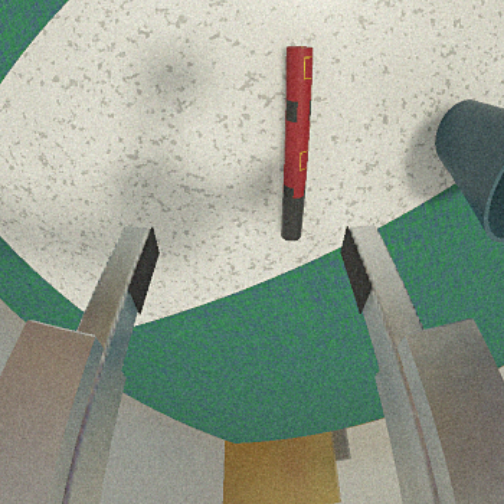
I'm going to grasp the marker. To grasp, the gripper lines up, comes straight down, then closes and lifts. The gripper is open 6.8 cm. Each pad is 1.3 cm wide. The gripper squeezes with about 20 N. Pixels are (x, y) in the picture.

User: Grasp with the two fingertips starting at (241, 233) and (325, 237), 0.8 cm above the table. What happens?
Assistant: It's held firmly, and lifts cleanly.
